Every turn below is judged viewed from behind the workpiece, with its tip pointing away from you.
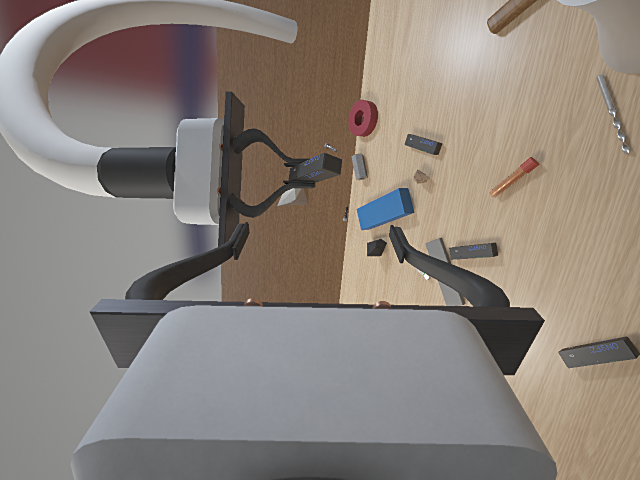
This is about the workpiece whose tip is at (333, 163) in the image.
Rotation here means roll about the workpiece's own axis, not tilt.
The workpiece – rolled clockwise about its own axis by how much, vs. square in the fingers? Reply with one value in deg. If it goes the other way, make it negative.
-7
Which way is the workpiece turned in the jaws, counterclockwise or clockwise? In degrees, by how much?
counterclockwise, 7°
